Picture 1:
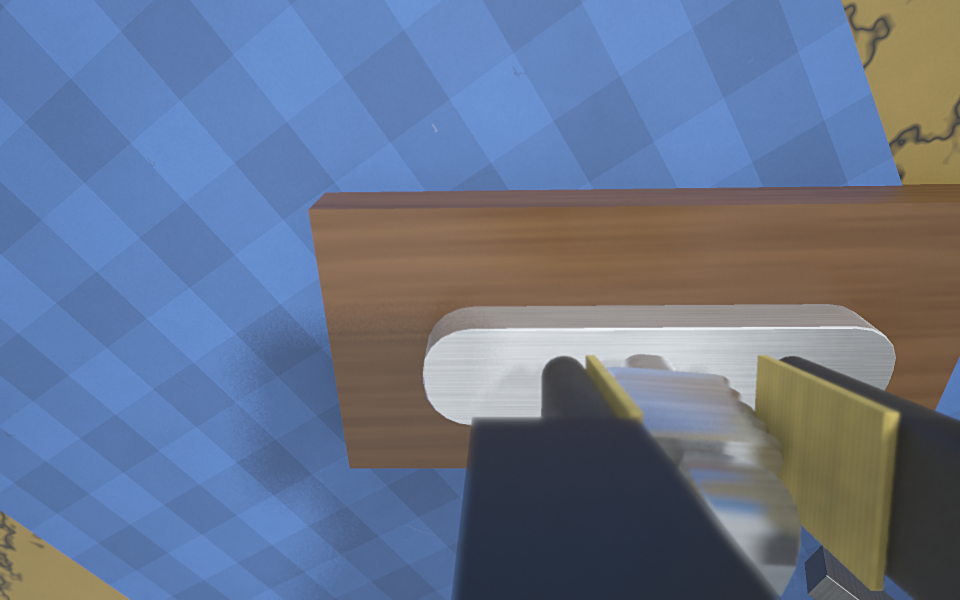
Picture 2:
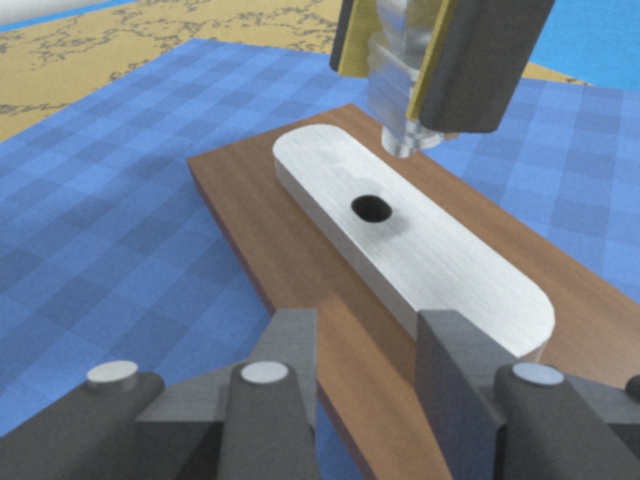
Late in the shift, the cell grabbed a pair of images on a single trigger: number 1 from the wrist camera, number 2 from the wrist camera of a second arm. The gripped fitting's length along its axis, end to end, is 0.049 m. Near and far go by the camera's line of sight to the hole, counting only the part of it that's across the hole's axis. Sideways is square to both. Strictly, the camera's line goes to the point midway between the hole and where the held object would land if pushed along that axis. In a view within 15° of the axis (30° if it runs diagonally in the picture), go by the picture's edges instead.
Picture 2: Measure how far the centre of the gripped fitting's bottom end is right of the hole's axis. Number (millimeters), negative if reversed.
7.5
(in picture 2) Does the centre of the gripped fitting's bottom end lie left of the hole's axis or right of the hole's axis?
right
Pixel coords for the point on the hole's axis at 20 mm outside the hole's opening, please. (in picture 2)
[370, 148]
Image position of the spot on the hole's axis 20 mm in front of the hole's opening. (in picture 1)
[676, 445]
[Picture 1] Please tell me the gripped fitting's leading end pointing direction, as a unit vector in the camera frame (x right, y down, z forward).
[-0.03, -0.42, 0.91]
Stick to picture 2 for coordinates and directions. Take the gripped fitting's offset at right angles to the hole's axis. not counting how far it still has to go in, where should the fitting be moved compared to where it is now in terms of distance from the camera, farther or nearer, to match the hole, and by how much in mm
nearer, 12.8 mm
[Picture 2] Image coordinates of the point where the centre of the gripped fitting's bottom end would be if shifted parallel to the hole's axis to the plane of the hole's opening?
[397, 181]
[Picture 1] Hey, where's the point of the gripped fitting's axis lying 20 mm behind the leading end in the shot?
[680, 433]
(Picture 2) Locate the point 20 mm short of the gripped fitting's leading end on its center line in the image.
[405, 80]
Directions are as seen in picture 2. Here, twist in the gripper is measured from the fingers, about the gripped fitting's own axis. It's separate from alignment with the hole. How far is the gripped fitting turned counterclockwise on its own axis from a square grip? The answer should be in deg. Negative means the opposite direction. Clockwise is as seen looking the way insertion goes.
-7.1
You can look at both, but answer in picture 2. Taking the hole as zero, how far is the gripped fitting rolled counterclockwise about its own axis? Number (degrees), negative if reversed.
-7.1
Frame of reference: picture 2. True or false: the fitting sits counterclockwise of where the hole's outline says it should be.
False.
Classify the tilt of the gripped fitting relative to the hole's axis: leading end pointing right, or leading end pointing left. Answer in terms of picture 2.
left
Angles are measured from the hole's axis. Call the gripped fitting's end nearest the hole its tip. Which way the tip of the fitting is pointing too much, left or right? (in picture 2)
It points too much to the left.
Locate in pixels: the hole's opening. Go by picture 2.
[371, 208]
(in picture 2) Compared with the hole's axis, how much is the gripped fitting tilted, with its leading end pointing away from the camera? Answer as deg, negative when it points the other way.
1.4
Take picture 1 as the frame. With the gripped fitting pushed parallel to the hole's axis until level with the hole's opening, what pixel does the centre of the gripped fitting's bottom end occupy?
[630, 340]
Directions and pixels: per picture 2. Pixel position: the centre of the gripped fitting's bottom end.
[398, 146]
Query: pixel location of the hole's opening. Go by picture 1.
[650, 388]
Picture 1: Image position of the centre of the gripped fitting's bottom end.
[644, 370]
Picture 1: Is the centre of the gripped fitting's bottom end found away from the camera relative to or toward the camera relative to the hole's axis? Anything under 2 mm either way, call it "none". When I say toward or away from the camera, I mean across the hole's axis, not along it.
toward
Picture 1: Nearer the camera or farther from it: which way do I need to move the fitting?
Farther from it.
